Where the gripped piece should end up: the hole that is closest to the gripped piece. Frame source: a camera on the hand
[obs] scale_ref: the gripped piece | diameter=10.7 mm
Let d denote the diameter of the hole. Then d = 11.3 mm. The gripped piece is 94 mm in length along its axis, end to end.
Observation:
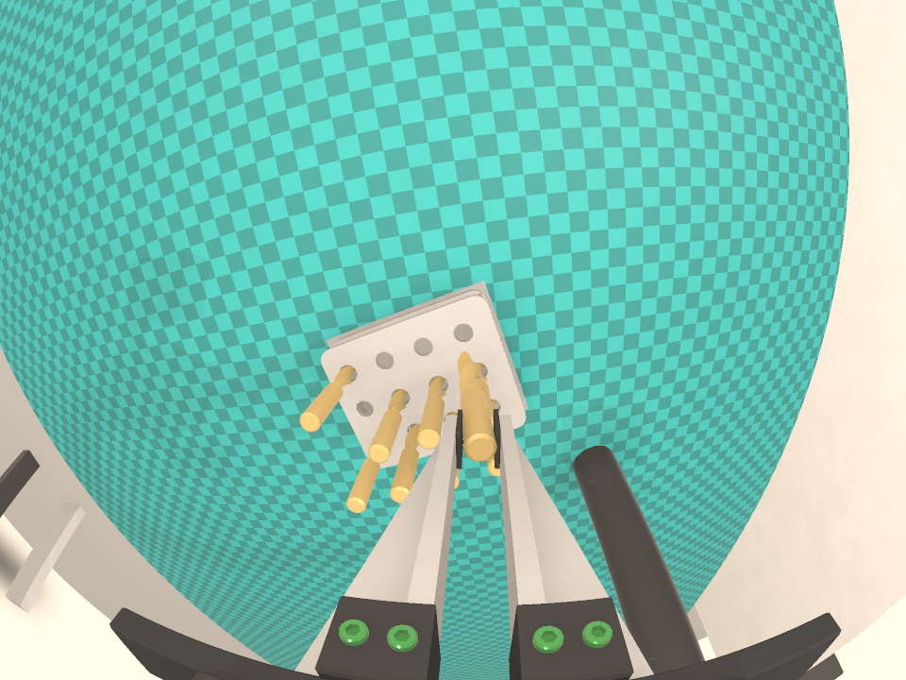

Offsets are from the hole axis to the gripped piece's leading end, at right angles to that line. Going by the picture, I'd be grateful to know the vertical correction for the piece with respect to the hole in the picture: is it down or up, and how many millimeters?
Up, 8 mm
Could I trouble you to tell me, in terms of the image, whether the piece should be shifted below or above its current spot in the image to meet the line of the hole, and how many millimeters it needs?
Above, 8 mm
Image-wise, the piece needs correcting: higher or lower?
Higher
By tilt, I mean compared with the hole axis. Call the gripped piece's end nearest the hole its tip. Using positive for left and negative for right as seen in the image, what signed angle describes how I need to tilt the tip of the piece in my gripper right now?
-3°
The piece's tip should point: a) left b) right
b
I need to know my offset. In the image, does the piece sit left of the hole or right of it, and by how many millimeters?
Right of it, 2 mm
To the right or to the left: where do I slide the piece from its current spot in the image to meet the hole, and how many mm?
To the left, 2 mm
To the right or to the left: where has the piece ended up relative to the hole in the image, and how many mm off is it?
To the right, 2 mm
